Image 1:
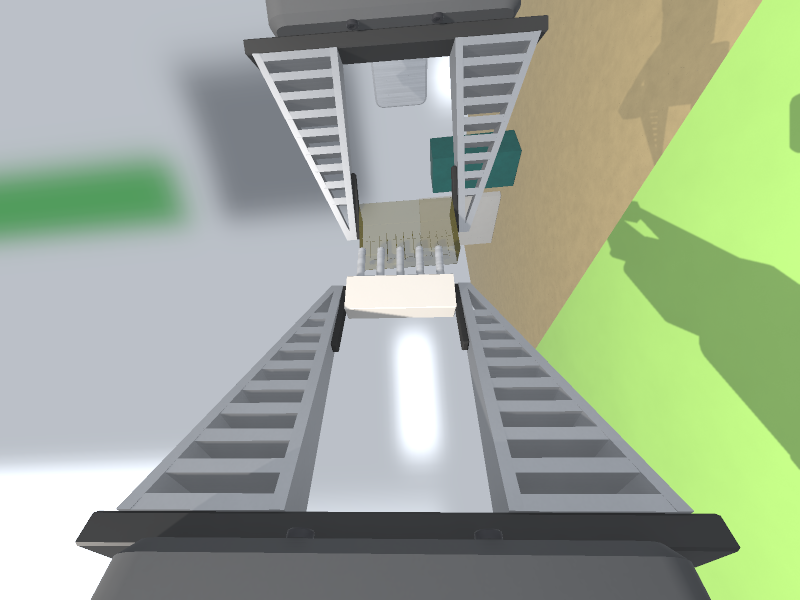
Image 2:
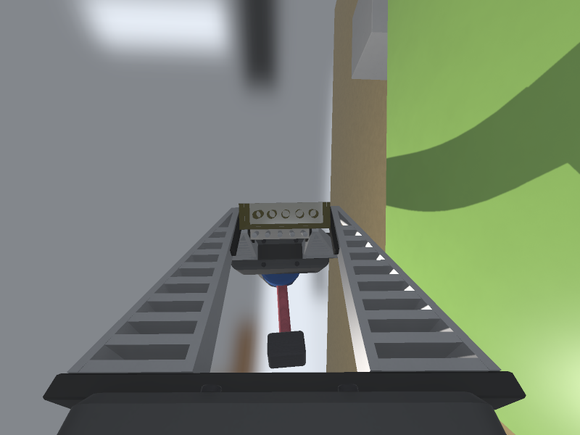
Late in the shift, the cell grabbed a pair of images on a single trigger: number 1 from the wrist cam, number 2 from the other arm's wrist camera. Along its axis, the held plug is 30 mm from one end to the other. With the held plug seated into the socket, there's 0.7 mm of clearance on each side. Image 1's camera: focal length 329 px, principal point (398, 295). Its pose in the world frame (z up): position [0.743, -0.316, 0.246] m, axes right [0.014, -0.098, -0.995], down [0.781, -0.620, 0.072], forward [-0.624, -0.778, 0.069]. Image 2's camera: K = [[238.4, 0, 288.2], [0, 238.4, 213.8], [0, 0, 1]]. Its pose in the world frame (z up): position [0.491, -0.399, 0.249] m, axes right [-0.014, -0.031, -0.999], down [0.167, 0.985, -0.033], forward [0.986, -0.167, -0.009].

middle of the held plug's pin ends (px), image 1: (400, 248)
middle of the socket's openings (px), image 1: (410, 260)
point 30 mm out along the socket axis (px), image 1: (415, 320)
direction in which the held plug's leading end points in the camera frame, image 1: [0.00, -0.88, 0.47]
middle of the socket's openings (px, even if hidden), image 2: (286, 213)
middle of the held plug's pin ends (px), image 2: (279, 234)
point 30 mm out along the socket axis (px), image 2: (287, 211)
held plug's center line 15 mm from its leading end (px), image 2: (279, 232)
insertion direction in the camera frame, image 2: [-0.02, 0.05, -1.00]
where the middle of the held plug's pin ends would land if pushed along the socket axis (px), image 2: (279, 235)
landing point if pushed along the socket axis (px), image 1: (399, 243)
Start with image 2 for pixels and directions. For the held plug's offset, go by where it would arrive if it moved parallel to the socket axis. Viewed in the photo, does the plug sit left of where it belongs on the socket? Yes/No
Yes
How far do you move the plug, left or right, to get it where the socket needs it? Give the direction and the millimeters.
4 mm right
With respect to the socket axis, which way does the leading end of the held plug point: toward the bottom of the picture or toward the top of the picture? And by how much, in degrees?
2° up
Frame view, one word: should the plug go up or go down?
up
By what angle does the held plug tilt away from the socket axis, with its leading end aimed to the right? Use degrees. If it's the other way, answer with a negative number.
3
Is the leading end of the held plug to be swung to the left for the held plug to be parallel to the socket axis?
yes
